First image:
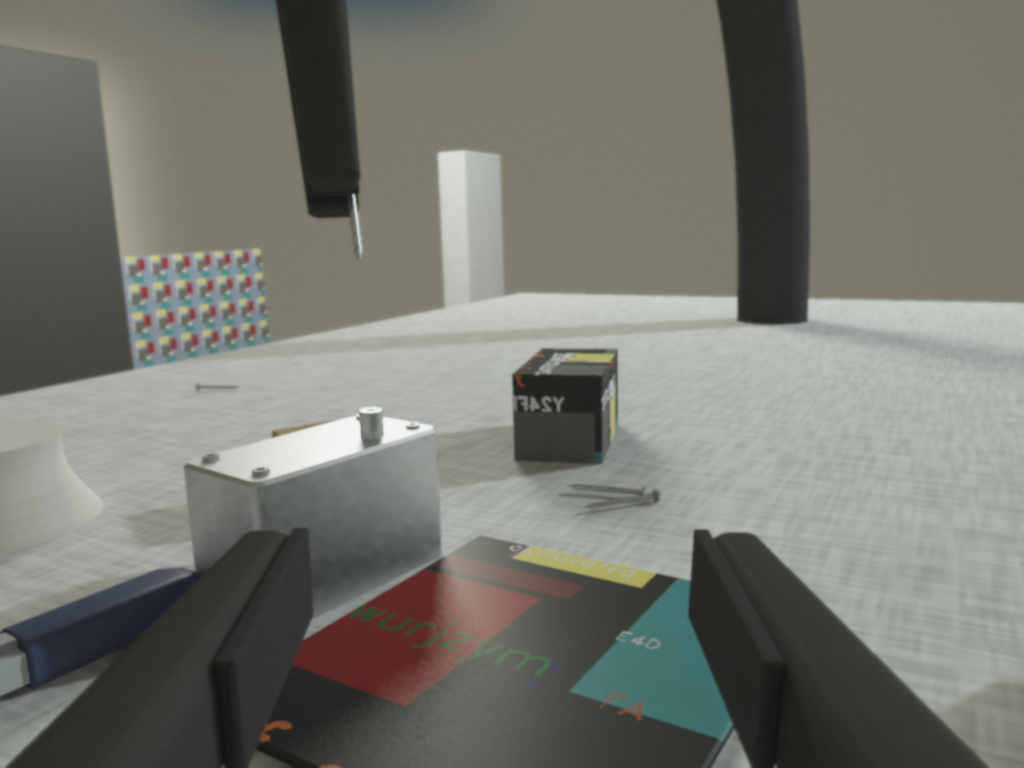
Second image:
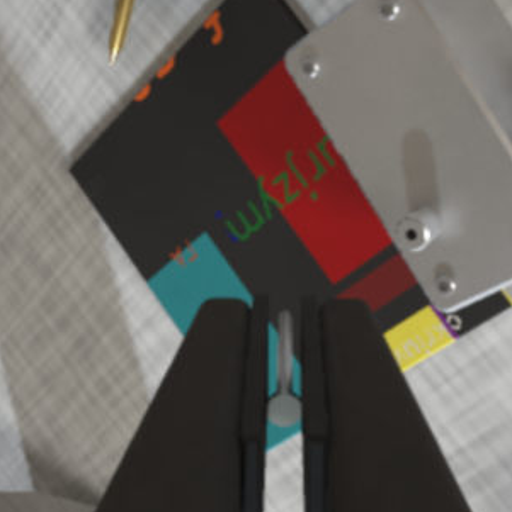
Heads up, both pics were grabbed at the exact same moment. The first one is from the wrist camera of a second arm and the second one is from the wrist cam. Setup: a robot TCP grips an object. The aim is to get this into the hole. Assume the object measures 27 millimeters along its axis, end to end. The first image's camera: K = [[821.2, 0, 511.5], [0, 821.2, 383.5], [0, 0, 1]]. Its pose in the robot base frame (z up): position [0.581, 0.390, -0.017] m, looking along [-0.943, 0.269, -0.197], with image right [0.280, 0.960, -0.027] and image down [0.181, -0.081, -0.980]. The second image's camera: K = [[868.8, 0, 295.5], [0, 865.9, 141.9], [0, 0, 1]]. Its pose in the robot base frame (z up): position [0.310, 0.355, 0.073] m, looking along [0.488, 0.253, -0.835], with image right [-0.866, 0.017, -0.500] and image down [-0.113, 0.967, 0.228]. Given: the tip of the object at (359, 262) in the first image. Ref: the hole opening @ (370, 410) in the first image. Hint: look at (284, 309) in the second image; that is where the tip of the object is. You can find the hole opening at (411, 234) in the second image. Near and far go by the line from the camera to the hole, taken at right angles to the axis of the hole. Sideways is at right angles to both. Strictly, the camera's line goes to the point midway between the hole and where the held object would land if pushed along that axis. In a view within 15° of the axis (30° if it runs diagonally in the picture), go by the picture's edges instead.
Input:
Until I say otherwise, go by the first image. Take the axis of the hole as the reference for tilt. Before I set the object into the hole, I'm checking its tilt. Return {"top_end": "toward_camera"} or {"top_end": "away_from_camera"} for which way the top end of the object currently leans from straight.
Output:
{"top_end": "away_from_camera"}
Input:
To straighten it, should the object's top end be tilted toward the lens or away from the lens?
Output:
Toward the lens, 30 degrees.
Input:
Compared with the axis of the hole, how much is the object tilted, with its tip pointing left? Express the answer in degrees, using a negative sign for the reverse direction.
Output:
-3
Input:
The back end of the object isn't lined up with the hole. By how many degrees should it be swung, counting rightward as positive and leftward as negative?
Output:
+3°
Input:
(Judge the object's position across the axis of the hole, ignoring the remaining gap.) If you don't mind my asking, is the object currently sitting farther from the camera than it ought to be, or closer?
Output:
closer
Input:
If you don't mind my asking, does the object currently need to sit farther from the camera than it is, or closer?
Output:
farther
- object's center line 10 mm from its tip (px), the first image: (355, 227)
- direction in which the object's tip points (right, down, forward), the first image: [0.17, 0.94, -0.31]
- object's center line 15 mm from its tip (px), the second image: (284, 360)
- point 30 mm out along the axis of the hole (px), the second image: (334, 296)
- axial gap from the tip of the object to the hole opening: 39 mm
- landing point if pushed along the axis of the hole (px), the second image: (393, 227)
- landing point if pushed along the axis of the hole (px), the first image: (368, 413)
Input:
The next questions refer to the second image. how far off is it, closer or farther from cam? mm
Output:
farther, 2 mm
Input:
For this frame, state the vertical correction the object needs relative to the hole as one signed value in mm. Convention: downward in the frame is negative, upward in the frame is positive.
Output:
-3 mm
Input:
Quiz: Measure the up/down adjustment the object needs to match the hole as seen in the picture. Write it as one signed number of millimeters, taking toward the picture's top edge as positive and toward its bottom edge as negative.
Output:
-3 mm
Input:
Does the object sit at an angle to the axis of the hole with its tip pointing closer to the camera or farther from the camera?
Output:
farther
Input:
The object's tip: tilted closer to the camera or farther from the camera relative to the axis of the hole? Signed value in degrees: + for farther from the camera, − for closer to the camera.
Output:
23
